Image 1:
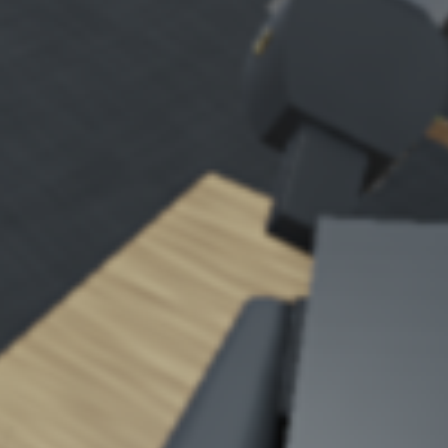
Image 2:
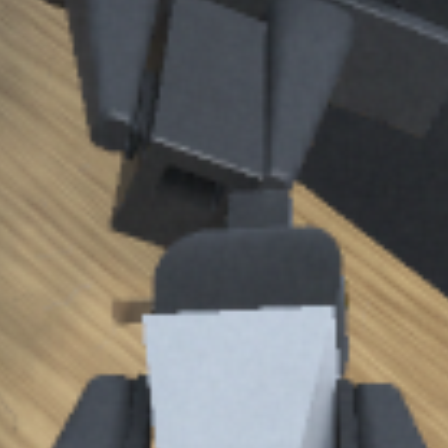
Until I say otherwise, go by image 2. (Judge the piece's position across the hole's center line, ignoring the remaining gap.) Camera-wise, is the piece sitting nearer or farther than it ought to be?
farther
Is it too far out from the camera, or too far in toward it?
Too far out from the camera, 1.9 mm.
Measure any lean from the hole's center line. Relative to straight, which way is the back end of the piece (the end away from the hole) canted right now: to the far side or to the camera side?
Camera side
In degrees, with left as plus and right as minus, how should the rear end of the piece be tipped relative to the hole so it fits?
-2.5°
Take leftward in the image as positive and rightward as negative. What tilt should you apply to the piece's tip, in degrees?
2.5°
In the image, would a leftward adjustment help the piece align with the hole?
Yes
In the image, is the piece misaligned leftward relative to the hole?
No
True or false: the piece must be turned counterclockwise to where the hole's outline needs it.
False
